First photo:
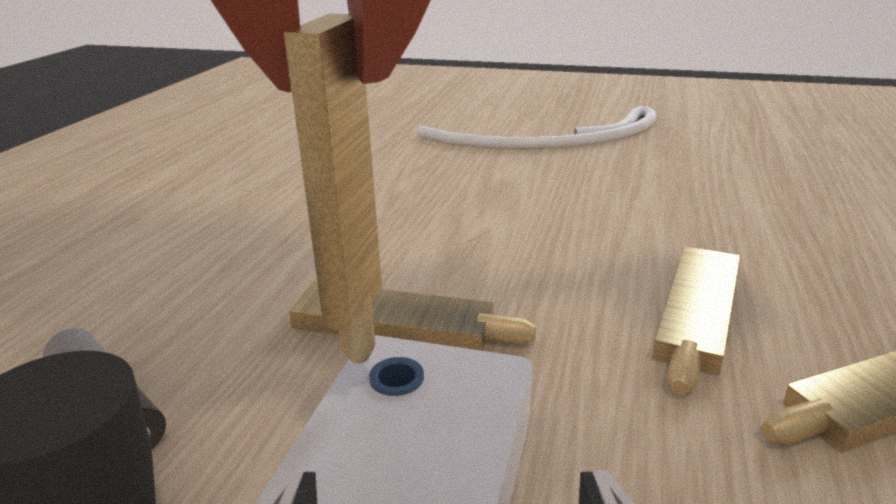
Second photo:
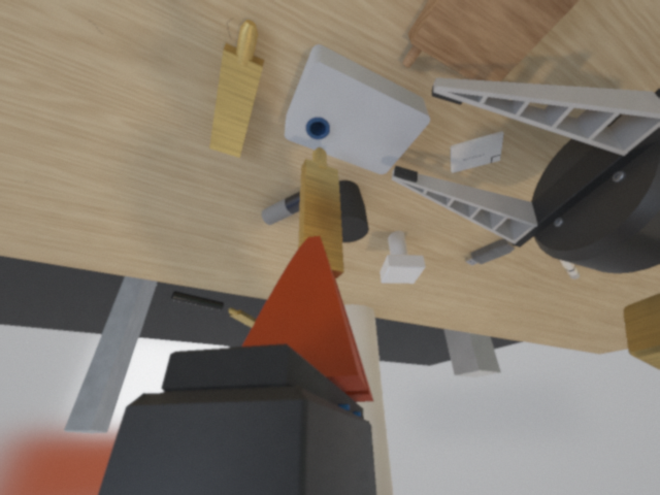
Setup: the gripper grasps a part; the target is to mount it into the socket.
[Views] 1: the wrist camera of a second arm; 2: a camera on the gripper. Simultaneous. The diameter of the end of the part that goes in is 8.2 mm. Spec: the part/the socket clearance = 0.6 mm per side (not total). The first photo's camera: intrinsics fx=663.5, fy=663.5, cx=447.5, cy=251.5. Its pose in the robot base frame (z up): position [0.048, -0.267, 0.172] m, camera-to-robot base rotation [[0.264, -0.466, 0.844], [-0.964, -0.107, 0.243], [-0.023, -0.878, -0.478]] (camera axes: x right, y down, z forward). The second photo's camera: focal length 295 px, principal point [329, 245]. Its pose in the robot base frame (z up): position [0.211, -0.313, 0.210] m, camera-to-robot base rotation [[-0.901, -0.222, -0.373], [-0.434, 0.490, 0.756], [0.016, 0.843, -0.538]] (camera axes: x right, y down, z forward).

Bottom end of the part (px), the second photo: [319, 150]
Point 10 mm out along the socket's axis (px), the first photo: [393, 340]
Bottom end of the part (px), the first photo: [359, 357]
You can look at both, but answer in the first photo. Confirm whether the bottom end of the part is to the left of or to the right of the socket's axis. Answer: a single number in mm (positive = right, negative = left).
-9
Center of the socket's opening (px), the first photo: [396, 373]
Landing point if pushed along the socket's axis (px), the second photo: [319, 142]
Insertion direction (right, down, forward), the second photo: [-0.02, -0.84, 0.54]
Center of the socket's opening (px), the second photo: [318, 129]
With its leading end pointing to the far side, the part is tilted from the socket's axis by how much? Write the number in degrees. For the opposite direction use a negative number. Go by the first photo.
0.6
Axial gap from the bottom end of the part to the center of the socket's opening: 7 mm
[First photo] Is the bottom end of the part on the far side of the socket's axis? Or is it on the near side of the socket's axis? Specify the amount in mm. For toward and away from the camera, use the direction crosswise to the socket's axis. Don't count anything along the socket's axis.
Near side, 1 mm
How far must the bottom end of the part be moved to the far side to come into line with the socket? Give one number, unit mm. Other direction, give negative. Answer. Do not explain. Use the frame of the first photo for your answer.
1
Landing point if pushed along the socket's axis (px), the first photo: [361, 379]
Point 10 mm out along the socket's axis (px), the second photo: [317, 141]
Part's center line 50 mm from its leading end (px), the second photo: [320, 220]
